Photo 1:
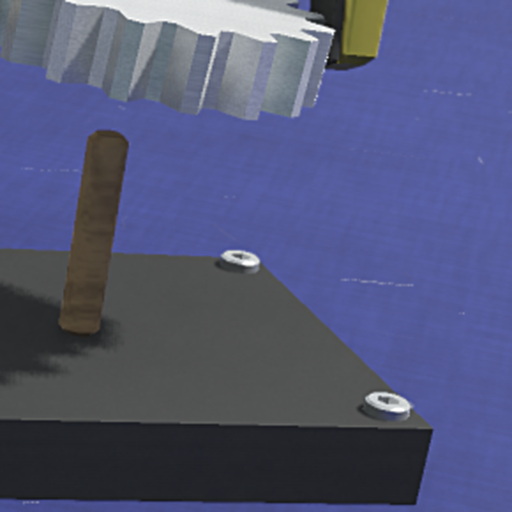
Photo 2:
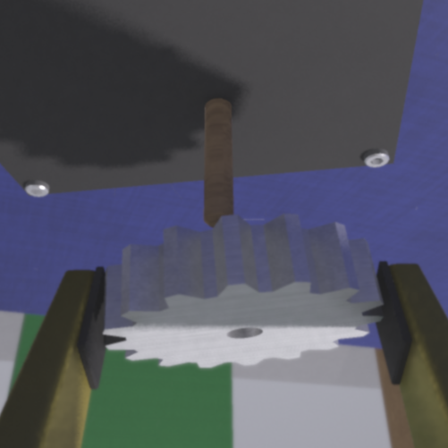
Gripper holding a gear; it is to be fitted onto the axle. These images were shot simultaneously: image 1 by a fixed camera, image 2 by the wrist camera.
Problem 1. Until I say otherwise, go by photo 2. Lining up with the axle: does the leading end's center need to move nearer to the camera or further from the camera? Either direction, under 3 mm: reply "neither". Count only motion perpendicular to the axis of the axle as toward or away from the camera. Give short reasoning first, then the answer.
Photo 2: leading end at (238, 274), axle at (218, 224)
Photo 1: leading end at (145, 65), axle at (109, 133)
Let g be the gap along the axis, d the offset away from photo 2's camera, and s the offset to the right in photo 2
s ≈ 3.9 mm
In photo 2 it looks 9.9 mm out along the axis: 0.9 g + 0.44 d - 0.01 s = 9.9
In photo 1 it looks 11.0 mm out along the axis: 0.97 g - 0.25 d + 0.05 s = 11.0
Solving: g = 11.1 mm, d = -0.1 mm
Answer: neither
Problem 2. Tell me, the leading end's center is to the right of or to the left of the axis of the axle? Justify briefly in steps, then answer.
Leading end at (238, 274), axle at (218, 224)
Gap along the axis ≈ 11.1 mm
Pushed straight on, it lands at (237, 223)
Its miss has a component of 18.5 px to the right
Scale that way ≈ 4.7 px/mm
Offset = 18.5 / 4.7 = 3.9 mm
Answer: right
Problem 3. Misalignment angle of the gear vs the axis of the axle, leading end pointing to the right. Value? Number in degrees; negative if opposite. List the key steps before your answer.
Leading end at (238, 274)
10 mm back along its center line: (243, 325)
If it were straight, that would be at (240, 325)
The difference has a component of 3.8 px to the right
At about 5.27 px/mm, that's 3.8 / 5.27 = 0.7 mm
Its back end leans asin(0.7 / 10) = 4° that way, so its leading end points to the left
Answer: -4
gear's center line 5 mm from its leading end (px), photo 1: (153, 33)
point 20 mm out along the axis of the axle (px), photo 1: (129, 5)
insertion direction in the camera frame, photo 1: [-0.11, 0.91, 0.41]
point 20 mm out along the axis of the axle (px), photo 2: (219, 319)
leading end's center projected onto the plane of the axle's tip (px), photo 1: (134, 135)
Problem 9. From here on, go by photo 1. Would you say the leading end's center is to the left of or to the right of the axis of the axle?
right
